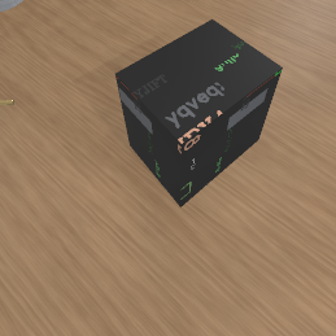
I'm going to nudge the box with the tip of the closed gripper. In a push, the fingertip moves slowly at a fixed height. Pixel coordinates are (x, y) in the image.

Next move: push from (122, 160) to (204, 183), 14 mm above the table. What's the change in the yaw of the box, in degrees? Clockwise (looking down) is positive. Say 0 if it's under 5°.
-23
